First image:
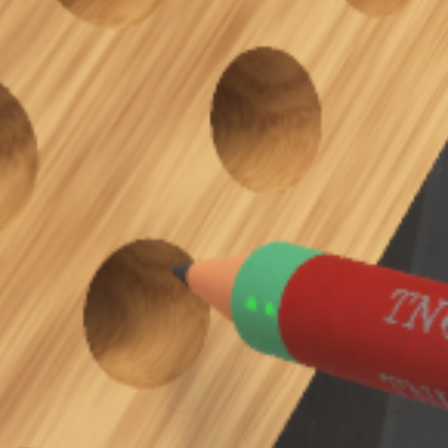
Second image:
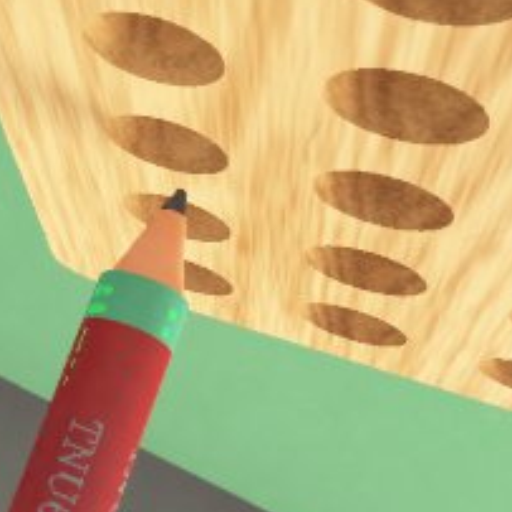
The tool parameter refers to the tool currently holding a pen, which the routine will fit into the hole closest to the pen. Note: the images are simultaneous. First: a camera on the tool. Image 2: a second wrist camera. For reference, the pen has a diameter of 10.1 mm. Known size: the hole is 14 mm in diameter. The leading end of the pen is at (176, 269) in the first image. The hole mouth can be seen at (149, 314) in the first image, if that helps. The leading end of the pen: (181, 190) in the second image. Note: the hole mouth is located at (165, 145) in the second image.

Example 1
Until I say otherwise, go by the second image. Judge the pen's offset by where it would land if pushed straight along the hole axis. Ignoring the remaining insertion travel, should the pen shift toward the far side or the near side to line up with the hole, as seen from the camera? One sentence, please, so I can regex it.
It should shift toward the near side.

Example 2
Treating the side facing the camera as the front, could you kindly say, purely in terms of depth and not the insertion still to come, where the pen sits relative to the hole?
Behind it

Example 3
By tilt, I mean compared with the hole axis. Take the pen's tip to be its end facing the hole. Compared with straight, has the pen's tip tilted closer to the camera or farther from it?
Farther from the camera.

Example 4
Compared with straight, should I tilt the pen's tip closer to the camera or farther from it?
Closer to the camera.

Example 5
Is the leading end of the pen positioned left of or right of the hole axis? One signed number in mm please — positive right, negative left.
+3

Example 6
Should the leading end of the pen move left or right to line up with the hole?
left

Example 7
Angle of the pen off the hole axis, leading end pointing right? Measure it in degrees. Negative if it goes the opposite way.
+1
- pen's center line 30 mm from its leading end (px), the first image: (423, 339)
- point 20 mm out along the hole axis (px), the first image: (309, 351)
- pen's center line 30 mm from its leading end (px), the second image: (90, 435)
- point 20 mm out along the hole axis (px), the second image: (106, 307)
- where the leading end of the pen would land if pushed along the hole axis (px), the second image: (190, 164)
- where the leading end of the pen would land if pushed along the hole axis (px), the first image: (150, 264)

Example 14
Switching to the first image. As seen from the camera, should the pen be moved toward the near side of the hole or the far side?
far
